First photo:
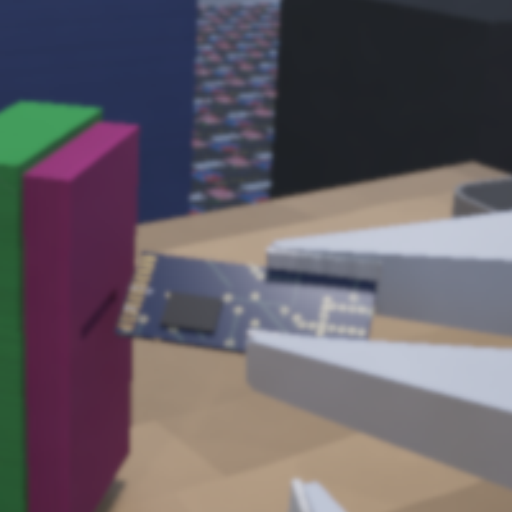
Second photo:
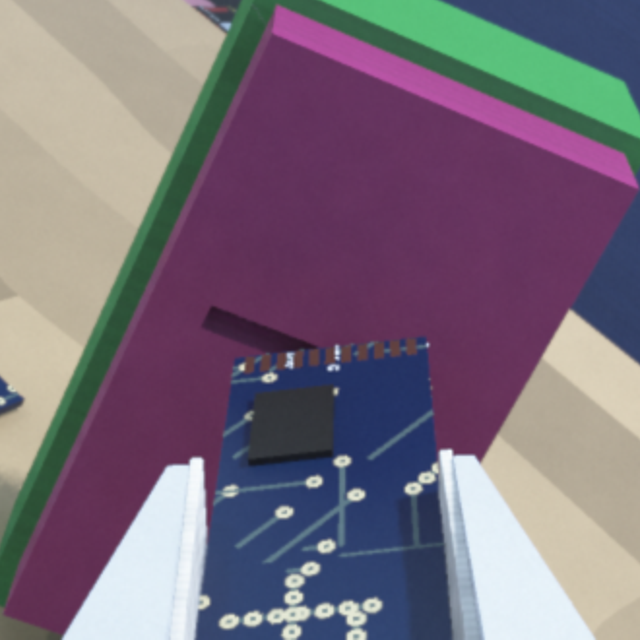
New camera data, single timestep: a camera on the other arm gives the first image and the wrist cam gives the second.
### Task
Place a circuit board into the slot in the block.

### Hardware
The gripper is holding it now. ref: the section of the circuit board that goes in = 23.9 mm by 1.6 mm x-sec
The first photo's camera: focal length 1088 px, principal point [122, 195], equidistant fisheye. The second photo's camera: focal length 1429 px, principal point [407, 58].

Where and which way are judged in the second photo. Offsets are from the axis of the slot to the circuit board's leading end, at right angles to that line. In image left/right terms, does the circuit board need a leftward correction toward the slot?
Yes
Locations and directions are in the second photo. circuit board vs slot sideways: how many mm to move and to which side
4.1 mm, left
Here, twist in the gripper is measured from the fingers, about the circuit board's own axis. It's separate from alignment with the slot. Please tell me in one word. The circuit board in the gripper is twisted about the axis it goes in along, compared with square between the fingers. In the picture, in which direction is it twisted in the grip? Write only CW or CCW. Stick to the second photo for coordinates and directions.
CCW
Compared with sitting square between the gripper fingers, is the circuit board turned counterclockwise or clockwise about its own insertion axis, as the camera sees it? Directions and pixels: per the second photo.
Counterclockwise
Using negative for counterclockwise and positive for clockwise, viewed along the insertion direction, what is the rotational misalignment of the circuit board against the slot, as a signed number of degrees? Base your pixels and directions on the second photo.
-31.6°
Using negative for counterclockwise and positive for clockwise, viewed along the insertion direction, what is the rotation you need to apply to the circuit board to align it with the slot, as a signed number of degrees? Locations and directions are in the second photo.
+31.6°
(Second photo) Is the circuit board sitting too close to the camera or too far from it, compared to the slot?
Too close
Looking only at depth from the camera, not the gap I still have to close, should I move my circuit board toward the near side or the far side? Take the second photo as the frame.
Toward the far side.
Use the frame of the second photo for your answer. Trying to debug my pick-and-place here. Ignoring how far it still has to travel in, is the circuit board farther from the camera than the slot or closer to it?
Closer
